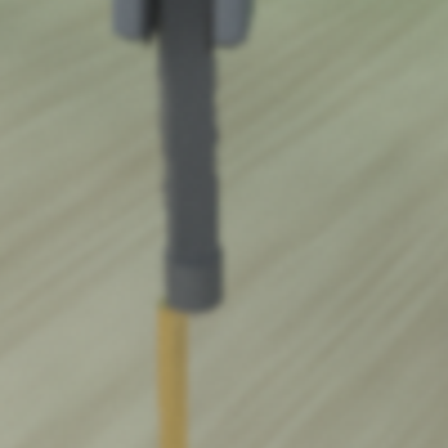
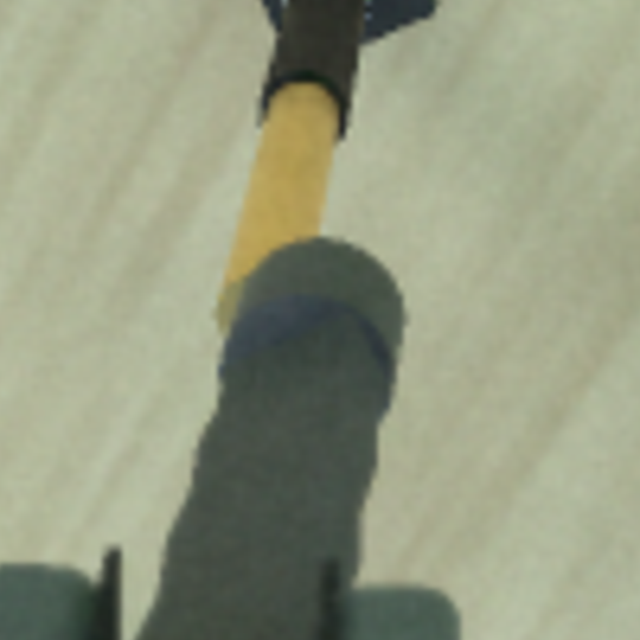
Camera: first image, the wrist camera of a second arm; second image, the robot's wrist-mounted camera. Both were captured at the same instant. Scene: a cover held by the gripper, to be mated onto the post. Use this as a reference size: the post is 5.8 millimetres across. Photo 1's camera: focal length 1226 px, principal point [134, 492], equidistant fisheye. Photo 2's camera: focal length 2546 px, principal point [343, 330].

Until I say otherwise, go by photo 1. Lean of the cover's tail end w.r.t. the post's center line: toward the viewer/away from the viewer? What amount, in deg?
1° away
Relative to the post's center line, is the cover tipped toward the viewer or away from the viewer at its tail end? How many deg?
1° away
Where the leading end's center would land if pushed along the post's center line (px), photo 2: [322, 311]
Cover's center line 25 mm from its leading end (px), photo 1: [190, 175]
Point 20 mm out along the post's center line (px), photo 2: [231, 449]
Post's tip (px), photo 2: [260, 315]
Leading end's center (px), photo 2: [322, 314]
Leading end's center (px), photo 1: [194, 299]
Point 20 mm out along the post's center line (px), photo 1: [171, 205]
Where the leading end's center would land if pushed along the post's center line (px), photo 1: [194, 302]
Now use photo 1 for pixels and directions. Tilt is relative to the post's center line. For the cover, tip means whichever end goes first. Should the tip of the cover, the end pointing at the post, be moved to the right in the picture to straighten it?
No
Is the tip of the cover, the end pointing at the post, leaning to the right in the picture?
Yes
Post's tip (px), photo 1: [172, 302]
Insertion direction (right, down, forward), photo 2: [0.05, -0.38, 0.92]
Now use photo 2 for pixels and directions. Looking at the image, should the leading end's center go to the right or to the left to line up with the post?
Left
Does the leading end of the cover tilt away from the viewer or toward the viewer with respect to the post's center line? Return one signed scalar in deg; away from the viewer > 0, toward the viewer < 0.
0
